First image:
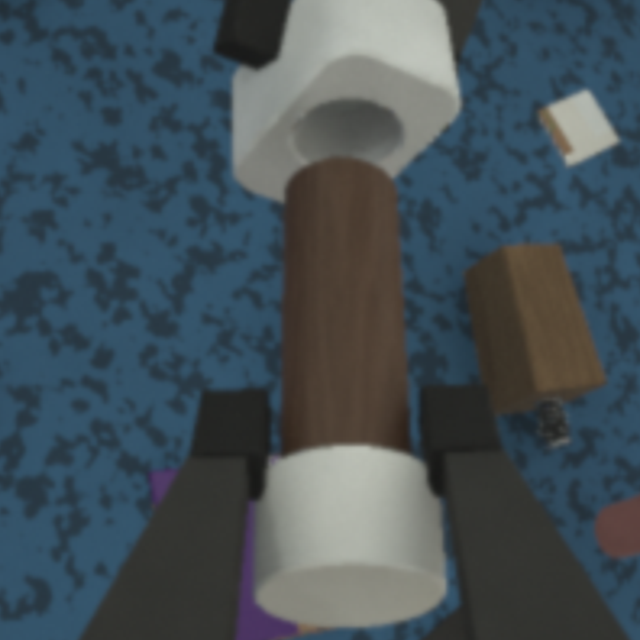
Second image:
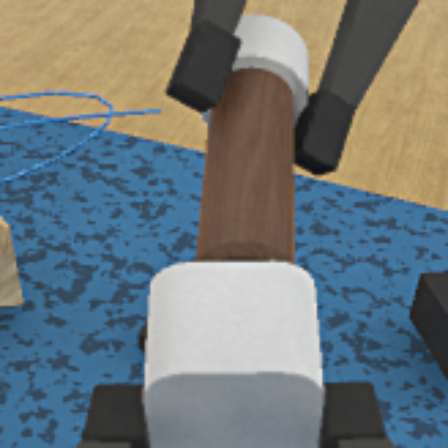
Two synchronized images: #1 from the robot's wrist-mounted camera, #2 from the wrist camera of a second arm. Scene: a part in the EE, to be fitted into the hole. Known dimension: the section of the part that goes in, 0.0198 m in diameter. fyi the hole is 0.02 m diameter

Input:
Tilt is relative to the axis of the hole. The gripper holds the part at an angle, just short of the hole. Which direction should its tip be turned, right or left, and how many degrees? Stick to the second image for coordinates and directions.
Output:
Right, 3 degrees
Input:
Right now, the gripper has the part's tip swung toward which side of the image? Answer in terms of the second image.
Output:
Left
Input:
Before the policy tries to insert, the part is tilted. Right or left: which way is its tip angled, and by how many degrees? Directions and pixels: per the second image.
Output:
Left, 3 degrees
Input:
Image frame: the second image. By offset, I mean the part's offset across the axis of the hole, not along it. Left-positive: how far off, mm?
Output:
-2.3 mm
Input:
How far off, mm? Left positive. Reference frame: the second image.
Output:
-2.3 mm
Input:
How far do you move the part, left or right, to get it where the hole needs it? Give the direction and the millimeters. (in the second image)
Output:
2.3 mm left
